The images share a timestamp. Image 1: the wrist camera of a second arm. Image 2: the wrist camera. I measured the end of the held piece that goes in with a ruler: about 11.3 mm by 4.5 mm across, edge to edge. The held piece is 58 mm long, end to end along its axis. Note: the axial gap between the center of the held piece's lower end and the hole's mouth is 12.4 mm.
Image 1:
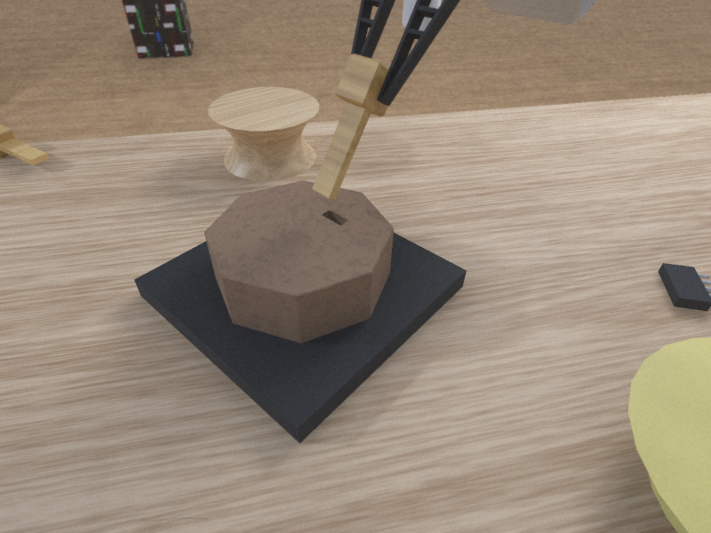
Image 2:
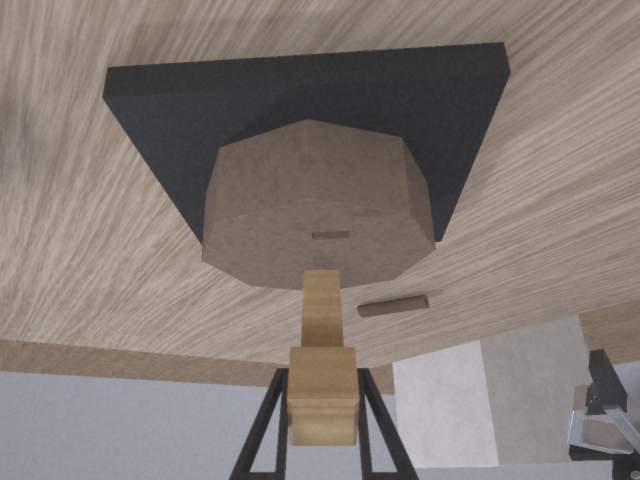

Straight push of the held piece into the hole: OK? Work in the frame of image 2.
Not yet. Tilt the held piece's tail end 34 degrees away from the viewer, pivoting on its tip. Twist it 4 degrees anticlockwise, as seen from its tail end. Move the held piece 3.4 mm to the right and 3.6 mm toward the viewer. Then push it straight in.
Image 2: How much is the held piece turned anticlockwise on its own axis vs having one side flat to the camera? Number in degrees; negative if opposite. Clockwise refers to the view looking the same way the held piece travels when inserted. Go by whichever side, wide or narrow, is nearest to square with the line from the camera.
-1
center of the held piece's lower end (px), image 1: [323, 194]
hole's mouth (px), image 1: [335, 217]
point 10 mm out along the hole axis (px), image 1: [334, 199]
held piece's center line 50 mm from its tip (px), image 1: [368, 83]
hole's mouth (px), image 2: [330, 235]
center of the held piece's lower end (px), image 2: [321, 275]
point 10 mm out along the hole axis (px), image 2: [331, 263]
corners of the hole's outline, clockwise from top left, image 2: [311, 232], [349, 230], [349, 237], [312, 239]
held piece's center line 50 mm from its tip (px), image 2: [322, 397]
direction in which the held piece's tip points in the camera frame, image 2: [0.00, -0.53, 0.85]
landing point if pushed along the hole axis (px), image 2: [320, 240]
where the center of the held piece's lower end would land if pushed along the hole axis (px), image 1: [324, 217]
